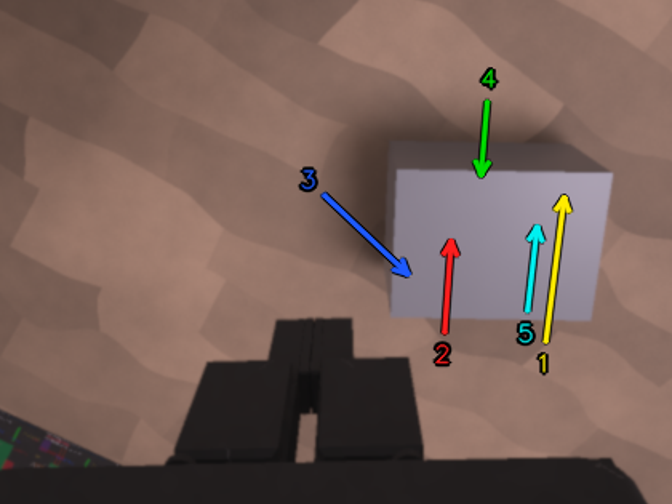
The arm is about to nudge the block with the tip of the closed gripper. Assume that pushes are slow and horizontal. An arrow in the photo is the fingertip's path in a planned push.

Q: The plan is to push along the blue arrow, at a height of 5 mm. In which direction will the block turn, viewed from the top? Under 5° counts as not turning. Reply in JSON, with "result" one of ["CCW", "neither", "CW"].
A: {"result": "CCW"}
